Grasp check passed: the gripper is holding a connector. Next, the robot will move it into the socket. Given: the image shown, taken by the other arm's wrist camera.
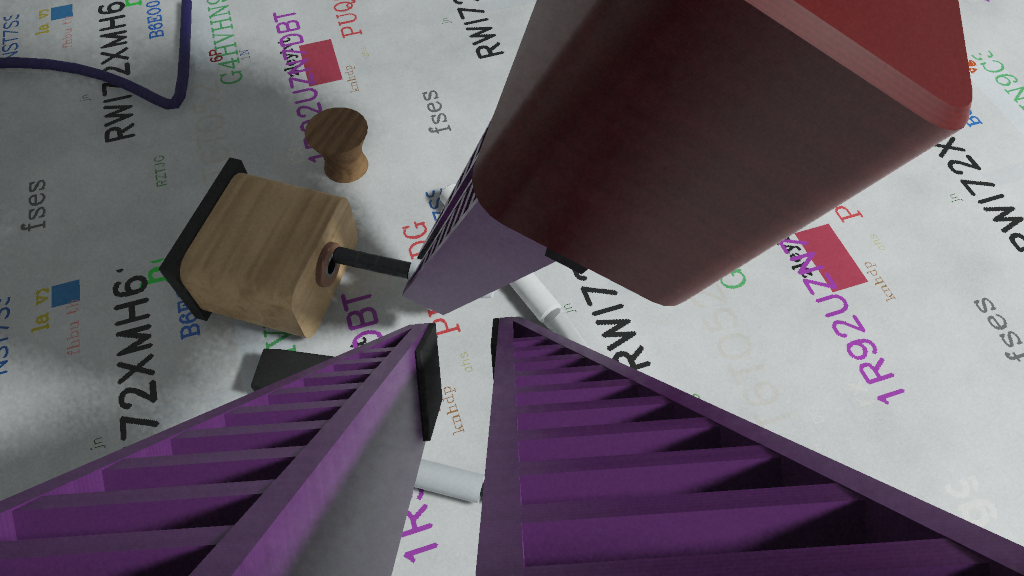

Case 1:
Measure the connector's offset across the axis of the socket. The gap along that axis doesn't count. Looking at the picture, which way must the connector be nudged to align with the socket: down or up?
Down

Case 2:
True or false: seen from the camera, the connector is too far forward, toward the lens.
True

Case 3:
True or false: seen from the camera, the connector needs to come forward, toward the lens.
False

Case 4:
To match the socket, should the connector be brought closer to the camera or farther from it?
Farther

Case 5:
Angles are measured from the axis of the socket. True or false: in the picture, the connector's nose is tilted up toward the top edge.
False
